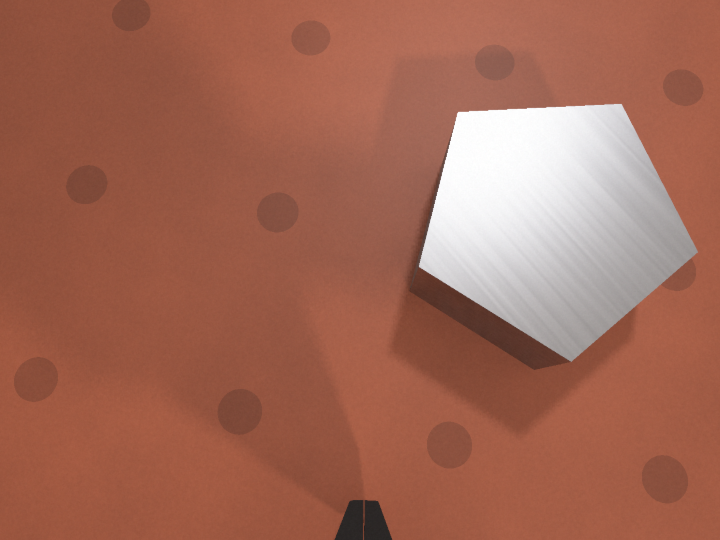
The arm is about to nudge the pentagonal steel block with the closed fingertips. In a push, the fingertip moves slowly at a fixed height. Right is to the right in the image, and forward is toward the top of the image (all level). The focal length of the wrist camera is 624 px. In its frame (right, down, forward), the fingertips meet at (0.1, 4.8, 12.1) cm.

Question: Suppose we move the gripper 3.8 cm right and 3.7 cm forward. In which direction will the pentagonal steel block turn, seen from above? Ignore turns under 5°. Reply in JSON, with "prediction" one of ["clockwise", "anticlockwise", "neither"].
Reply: {"prediction": "anticlockwise"}
